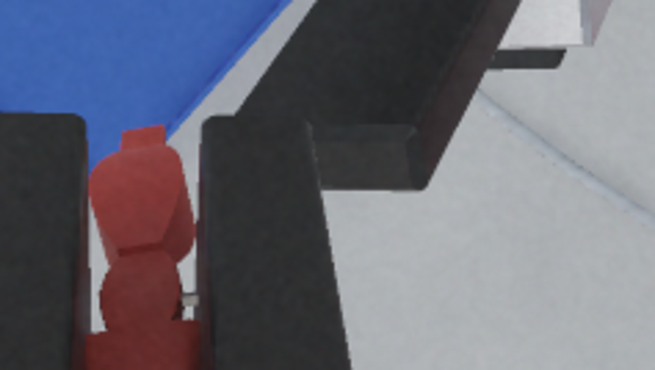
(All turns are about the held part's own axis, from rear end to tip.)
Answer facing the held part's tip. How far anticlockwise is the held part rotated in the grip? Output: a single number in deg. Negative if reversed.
-12
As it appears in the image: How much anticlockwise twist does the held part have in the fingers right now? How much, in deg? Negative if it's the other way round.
12
